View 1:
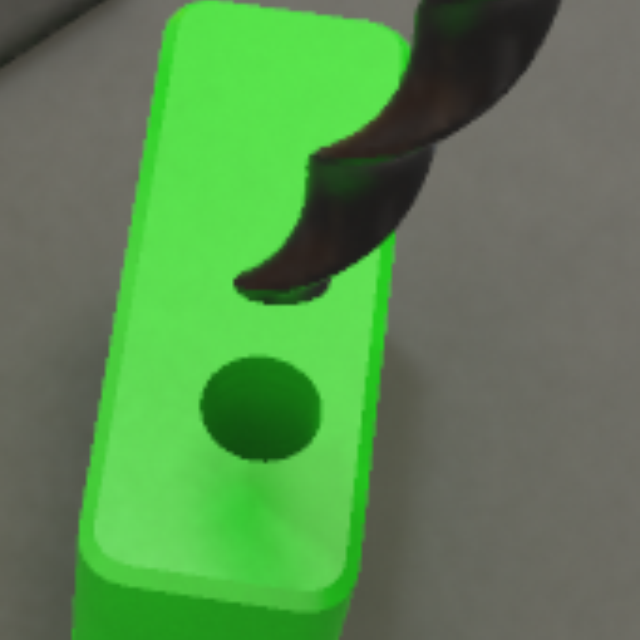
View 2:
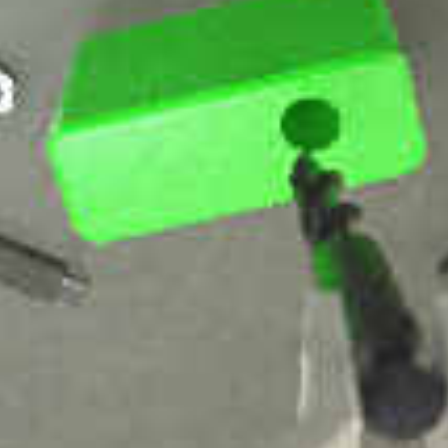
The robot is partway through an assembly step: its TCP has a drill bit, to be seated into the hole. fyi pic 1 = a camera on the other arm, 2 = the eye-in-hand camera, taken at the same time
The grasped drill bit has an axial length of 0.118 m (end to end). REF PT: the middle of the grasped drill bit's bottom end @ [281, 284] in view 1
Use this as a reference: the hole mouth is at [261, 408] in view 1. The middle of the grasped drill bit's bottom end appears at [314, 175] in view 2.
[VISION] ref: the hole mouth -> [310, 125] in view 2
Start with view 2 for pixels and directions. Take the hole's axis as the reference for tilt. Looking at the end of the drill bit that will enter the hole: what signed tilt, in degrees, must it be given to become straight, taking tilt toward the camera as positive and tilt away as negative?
15°
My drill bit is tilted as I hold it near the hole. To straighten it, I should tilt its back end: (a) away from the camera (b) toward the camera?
a
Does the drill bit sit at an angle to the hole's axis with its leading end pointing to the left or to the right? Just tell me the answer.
left
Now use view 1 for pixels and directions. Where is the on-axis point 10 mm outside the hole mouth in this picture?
[270, 360]
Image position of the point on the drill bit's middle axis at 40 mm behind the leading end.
[437, 80]
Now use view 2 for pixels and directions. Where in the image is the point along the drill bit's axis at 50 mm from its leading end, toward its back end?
[338, 238]
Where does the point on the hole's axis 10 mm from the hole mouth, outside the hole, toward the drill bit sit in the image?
[313, 144]
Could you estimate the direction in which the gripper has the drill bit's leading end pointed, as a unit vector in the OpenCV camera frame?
[-0.01, -0.15, 0.99]
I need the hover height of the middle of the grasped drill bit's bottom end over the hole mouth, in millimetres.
23.3 mm
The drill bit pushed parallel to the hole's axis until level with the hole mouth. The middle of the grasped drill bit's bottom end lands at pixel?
[306, 127]
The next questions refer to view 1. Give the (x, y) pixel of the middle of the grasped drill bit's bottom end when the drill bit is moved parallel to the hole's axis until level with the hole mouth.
[260, 400]
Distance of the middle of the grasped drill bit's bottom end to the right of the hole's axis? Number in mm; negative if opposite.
-0.3
